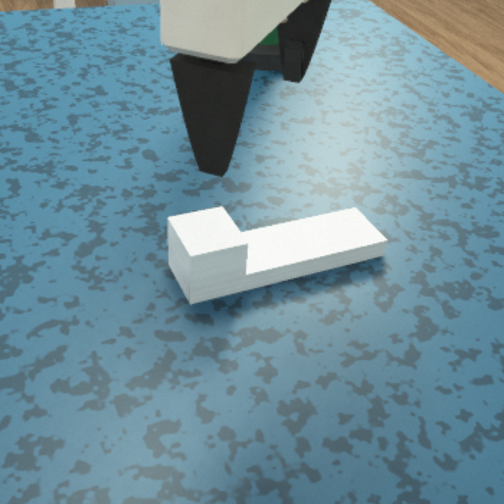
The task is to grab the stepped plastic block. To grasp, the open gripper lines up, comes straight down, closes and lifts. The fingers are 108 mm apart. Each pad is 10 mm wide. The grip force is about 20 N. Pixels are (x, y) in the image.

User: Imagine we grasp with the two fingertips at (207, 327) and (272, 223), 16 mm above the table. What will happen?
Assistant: It slips out as the fingers close.
